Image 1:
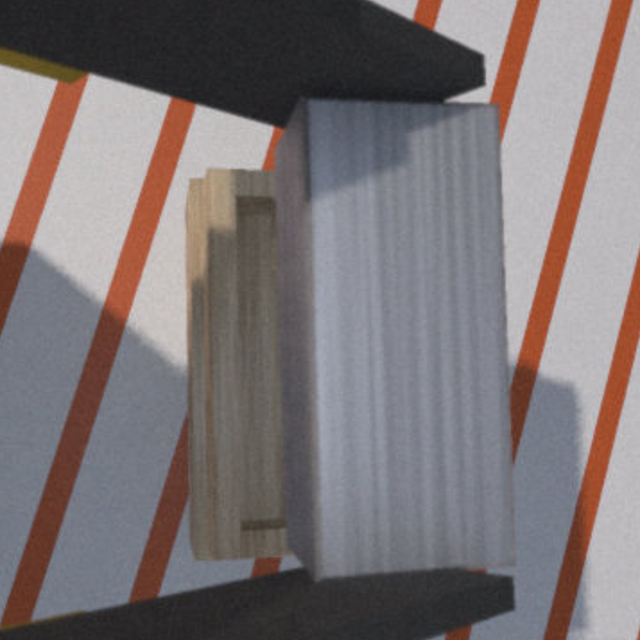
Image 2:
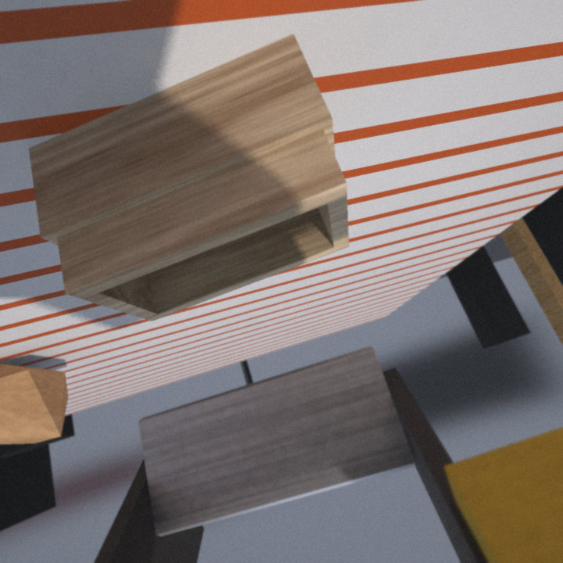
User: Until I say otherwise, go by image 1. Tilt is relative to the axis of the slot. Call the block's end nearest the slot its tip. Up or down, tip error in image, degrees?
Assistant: Up 2°
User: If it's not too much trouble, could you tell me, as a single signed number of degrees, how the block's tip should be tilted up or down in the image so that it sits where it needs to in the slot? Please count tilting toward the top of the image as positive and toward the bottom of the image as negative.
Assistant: -2°
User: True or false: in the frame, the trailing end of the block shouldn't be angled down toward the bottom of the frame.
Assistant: True
